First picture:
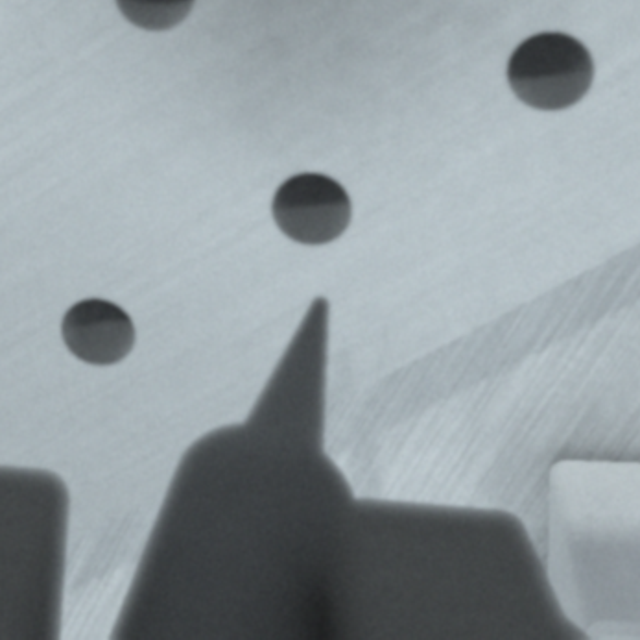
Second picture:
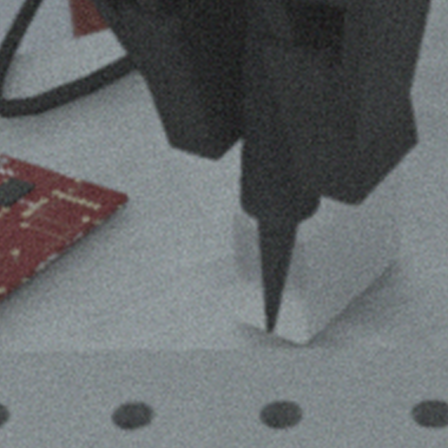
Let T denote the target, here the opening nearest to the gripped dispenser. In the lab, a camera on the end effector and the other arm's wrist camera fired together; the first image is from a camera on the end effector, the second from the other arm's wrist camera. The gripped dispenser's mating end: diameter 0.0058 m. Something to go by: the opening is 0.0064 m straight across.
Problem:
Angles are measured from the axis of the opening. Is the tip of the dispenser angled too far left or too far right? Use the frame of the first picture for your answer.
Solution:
Too far right
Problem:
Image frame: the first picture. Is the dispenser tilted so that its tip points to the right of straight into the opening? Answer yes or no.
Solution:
yes
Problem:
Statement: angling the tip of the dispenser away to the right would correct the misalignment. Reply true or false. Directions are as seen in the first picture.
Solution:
false
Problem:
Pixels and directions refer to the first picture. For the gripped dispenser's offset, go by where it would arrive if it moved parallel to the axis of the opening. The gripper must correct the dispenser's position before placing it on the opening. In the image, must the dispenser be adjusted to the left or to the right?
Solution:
To the left
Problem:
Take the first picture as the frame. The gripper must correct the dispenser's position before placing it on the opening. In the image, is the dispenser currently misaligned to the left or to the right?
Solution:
To the right
